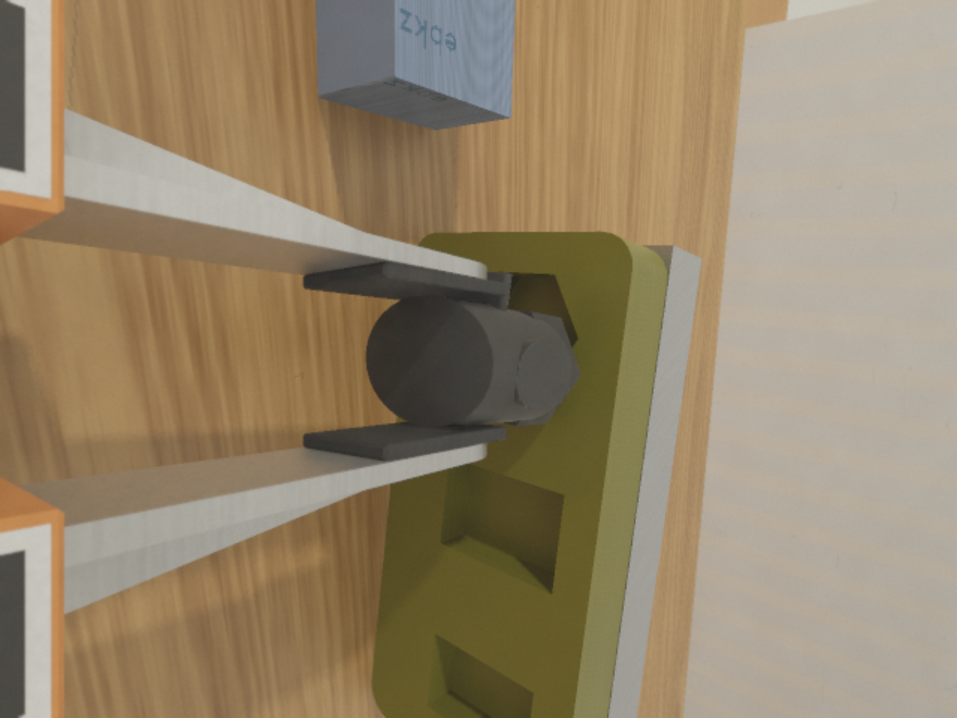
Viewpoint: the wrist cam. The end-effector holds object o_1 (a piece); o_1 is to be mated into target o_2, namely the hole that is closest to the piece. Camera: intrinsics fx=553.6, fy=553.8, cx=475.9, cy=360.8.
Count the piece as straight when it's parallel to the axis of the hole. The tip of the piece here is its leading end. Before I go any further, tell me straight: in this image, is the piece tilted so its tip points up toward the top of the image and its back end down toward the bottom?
No
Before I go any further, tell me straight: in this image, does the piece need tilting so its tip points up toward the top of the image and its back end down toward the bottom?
Yes
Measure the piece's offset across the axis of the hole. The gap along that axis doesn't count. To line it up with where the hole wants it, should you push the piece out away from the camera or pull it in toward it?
Push out
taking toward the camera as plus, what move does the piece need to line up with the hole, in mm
-4.2 mm
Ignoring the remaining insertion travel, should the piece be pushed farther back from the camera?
Yes.
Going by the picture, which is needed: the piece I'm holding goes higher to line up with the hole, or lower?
higher
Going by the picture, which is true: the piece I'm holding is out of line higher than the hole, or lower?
lower
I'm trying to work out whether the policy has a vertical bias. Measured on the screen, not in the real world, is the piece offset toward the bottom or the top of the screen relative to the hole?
Bottom
